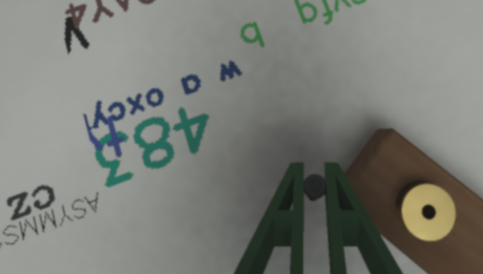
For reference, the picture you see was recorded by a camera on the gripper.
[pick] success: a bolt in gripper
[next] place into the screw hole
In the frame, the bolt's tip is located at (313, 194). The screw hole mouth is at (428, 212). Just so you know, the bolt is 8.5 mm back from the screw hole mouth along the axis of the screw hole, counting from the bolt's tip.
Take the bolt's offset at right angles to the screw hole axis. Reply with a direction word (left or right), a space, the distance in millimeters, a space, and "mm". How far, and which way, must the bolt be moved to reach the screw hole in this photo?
right 39.8 mm
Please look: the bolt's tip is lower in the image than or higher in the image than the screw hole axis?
Higher
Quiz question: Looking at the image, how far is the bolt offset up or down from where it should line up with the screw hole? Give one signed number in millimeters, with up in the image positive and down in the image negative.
+6.9 mm
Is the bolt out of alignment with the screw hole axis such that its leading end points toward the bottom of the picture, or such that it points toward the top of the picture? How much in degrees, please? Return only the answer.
13.4° down
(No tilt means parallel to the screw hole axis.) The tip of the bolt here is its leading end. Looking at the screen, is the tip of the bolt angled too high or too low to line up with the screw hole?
Too low
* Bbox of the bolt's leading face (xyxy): [306, 188, 319, 201]
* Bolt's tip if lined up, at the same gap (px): (437, 217)
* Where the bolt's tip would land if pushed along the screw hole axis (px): (312, 190)
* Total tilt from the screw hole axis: 13.4°
